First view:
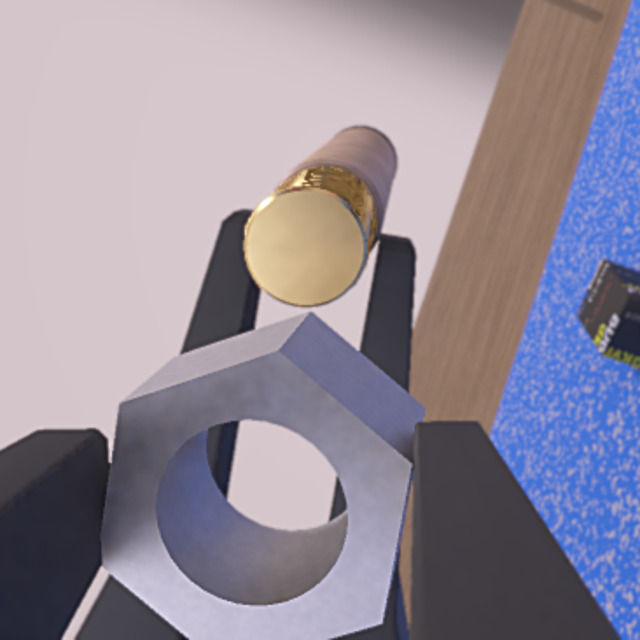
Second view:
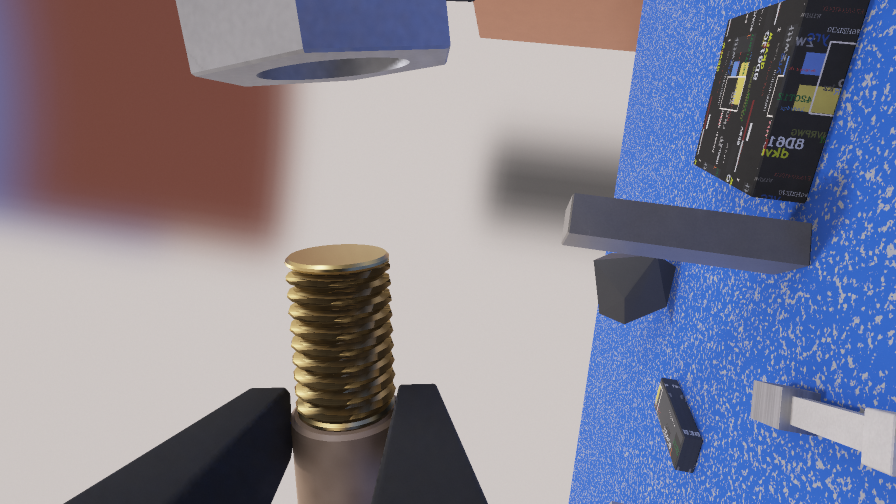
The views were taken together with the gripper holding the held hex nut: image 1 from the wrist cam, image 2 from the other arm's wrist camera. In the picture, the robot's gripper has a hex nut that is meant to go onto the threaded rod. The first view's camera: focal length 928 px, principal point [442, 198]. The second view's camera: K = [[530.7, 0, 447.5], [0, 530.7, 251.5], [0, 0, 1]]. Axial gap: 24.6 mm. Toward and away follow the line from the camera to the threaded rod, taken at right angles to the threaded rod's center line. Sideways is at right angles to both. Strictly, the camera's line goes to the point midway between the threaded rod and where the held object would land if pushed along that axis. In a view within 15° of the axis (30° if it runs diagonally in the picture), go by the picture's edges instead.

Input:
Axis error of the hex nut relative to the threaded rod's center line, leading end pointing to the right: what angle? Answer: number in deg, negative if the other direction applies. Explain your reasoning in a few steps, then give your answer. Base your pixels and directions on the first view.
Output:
Leading end at [288, 450]
10 mm back along its center line: [262, 495]
If it were straight, that would be at [272, 495]
The difference has a component of 9.7 px to the left
At about 11.12 px/mm, that's 9.7 / 11.12 = 0.9 mm
Its tail end leans asin(0.9 / 10) = 5° that way, so its leading end points to the right
So: 5
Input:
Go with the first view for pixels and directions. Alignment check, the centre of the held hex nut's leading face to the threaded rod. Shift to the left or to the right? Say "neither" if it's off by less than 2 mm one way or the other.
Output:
left
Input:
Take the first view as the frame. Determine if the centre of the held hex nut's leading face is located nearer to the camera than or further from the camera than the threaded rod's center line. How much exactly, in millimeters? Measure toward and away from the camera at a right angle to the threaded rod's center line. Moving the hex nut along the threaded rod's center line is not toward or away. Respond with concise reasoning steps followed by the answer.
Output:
The first view: leading end at [288, 450], threaded rod at [305, 248]
The second view: leading end at [334, 69], threaded rod at [337, 253]
Let g be the gap along the axis, d the offset away from the first view's camera, and s the offset to the right in the first view
s ≈ 7.6 mm
In the first view it looks 18.0 mm out along the axis: 0.22 g + 0.96 d - 0.14 s = 18.0
In the second view it looks 20.6 mm out along the axis: 0.98 g - 0.19 d - 0.09 s = 20.6
Solving: g = 24.5 mm, d = 14.2 mm
So: 14.2 mm further
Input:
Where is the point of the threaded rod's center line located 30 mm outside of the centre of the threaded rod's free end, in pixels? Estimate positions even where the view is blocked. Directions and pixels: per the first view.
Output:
[266, 309]
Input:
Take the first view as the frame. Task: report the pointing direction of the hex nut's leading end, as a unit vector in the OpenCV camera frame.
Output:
[0.07, -0.13, 0.99]
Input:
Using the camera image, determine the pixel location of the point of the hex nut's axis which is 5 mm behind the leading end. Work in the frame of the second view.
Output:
[327, 22]
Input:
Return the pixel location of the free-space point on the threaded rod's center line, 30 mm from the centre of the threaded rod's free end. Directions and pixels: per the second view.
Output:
[324, 42]
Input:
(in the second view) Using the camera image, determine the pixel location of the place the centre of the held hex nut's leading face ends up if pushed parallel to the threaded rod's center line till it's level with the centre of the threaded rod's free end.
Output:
[346, 281]
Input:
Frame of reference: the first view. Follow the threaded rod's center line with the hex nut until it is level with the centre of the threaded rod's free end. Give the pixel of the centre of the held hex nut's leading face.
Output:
[315, 372]
